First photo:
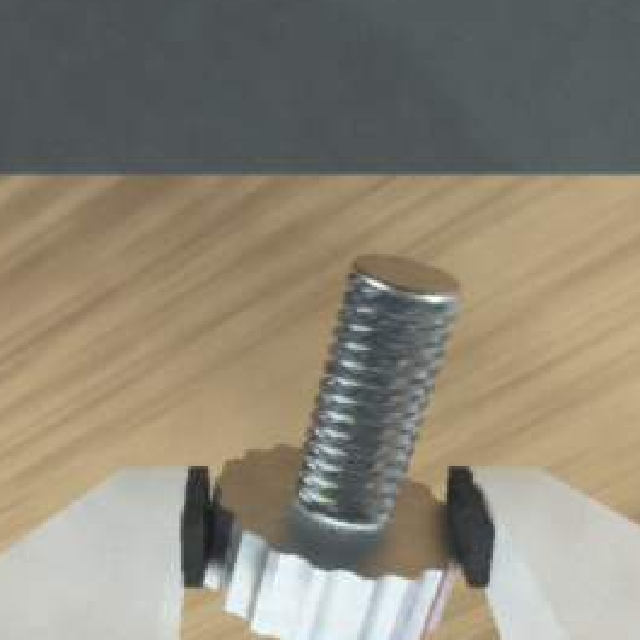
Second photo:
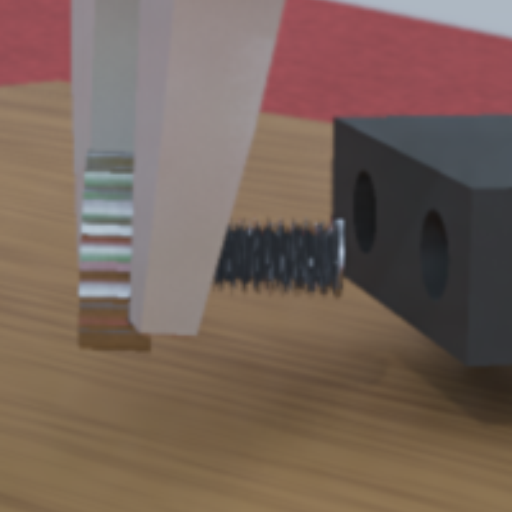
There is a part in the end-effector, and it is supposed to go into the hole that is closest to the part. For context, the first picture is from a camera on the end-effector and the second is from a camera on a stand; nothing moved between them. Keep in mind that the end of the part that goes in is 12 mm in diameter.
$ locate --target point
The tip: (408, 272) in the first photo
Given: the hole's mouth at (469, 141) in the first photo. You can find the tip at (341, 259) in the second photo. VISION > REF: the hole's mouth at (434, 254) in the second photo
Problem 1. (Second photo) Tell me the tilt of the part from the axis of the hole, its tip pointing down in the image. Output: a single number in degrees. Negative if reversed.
4
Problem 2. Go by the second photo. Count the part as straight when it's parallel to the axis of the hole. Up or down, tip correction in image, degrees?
Up 4°
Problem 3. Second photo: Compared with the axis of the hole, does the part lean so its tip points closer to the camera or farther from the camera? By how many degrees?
11° closer
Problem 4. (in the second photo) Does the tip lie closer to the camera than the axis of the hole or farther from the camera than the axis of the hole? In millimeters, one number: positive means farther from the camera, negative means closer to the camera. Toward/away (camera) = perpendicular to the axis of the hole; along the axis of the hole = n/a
4.7
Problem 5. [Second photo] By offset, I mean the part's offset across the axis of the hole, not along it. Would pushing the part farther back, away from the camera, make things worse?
Yes
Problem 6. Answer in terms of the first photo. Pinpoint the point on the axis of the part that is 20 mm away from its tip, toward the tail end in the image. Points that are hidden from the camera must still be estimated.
(357, 450)
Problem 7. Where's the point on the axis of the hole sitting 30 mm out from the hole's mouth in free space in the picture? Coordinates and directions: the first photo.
(439, 433)
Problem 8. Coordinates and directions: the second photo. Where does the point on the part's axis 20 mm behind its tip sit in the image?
(204, 254)
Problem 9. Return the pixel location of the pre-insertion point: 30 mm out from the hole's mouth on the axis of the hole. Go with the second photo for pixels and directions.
(233, 262)
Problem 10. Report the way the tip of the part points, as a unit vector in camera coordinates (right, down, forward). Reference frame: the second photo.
[0.98, 0.04, 0.17]
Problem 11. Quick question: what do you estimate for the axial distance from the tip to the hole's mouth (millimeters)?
12.7
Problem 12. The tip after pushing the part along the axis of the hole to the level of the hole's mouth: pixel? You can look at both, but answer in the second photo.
(424, 256)
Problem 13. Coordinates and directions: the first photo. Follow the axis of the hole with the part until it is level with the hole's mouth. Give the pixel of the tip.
(418, 138)
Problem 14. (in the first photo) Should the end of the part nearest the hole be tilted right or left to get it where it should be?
left
